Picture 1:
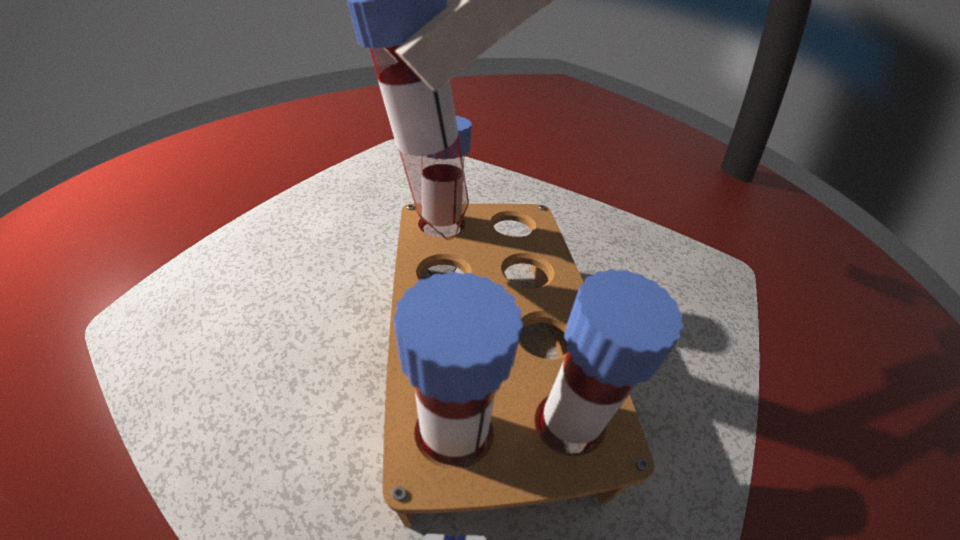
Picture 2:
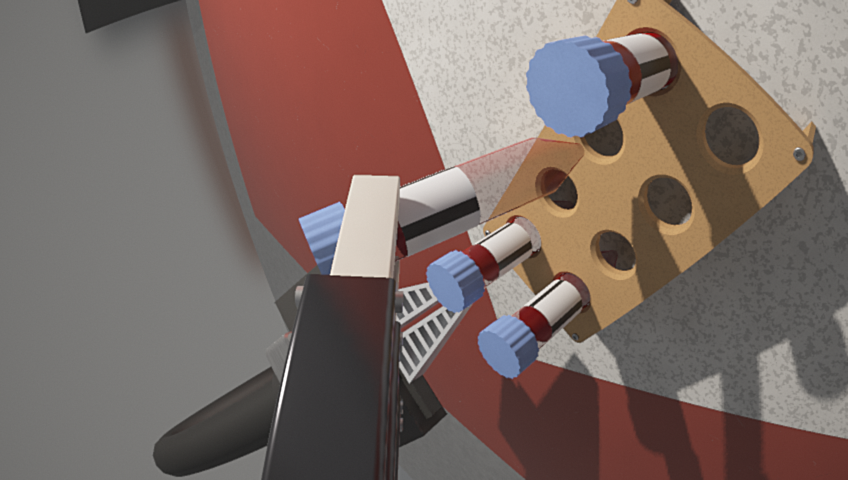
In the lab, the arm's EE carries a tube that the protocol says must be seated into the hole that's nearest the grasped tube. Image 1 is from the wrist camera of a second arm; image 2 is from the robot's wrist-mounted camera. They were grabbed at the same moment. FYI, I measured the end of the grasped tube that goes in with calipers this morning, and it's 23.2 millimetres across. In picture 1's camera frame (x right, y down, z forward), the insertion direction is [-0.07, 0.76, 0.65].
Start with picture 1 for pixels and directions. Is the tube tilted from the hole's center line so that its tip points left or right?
right
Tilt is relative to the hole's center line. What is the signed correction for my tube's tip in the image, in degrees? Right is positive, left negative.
-10°
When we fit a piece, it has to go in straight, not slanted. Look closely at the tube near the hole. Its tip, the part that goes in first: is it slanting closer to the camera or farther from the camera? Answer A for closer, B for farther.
B
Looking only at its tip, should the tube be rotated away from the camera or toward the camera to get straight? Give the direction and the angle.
Toward the camera, 13°
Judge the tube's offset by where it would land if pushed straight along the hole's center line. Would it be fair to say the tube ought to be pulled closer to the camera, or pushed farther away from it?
pulled
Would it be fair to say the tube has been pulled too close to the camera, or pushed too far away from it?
pushed
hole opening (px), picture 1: (443, 271)
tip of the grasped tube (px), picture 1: (449, 235)
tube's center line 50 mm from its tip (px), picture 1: (429, 149)
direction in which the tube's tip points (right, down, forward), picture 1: [0.09, 0.59, 0.80]
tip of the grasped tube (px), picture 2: (579, 150)
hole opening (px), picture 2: (598, 135)
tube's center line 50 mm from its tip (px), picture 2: (477, 191)
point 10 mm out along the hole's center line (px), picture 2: (587, 140)
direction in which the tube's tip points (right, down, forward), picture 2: [0.89, -0.38, 0.23]
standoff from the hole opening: 20.9 mm
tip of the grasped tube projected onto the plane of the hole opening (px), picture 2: (604, 136)
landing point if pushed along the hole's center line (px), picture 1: (449, 269)
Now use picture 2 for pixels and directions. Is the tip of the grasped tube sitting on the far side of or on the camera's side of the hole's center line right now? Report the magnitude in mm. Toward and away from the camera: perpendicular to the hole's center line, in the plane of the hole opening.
camera's side, 2.4 mm
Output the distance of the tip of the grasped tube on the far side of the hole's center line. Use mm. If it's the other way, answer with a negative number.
-2.4
